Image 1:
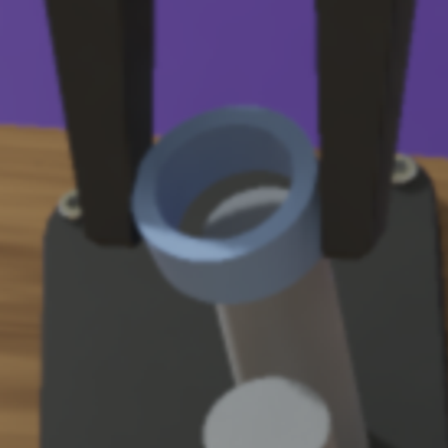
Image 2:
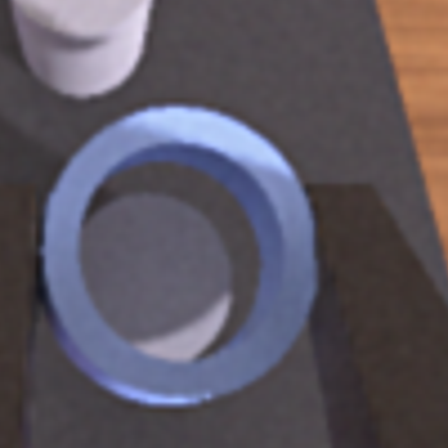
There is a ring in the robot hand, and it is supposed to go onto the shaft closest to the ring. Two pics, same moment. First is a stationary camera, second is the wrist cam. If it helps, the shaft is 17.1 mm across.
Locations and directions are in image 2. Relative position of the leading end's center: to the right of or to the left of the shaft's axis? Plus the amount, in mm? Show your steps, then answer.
Leading end at (164, 261), shaft at (148, 280)
Gap along the axis ≈ 3.7 mm
Pushed straight on, it lands at (162, 262)
Its miss has a component of 14.7 px to the right
Scale that way ≈ 9.72 px/mm
Offset = 14.7 / 9.72 = 1.5 mm
Answer: 1.5 mm right
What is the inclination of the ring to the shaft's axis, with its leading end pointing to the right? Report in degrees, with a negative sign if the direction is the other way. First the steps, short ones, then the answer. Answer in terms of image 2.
Leading end at (164, 261)
10 mm back along its center line: (179, 250)
If it were straight, that would be at (168, 258)
The difference has a component of 11.1 px to the right
At about 10.47 px/mm, that's 11.1 / 10.47 = 1.1 mm
Its tail end leans asin(1.1 / 10) = 6° that way, so its leading end points to the left
Answer: -6
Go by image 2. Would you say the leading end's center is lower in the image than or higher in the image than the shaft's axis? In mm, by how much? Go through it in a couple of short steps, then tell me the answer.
Leading end at (164, 261), shaft at (148, 280)
Gap along the axis ≈ 3.7 mm
Pushed straight on, it lands at (162, 262)
Its miss has a component of 17.8 px toward the top of the picture
Scale that way ≈ 10.3 px/mm
Offset = 17.8 / 10.3 = 1.7 mm
Answer: 1.7 mm higher
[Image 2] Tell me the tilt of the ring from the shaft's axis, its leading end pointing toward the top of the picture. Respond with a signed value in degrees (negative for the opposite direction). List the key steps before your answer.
Leading end at (164, 261)
10 mm back along its center line: (179, 250)
If it were straight, that would be at (168, 258)
The difference has a component of 8.7 px toward the top of the picture
At about 11.06 px/mm, that's 8.7 / 11.06 = 0.8 mm
Its tail end leans asin(0.8 / 10) = 5° that way, so its leading end points toward the bottom of the picture
Answer: -5
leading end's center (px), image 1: (245, 227)
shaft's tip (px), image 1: (262, 234)
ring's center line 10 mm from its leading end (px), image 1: (226, 187)
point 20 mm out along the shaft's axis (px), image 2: (155, 276)
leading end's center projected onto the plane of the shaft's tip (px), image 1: (249, 243)
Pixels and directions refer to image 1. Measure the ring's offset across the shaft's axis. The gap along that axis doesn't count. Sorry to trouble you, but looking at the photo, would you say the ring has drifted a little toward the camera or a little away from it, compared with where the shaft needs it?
toward
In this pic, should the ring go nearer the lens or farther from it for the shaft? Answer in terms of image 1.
Farther
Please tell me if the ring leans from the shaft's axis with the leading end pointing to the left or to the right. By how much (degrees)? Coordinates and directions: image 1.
7 degrees right
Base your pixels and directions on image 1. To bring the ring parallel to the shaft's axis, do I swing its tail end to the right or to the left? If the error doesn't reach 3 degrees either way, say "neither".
right
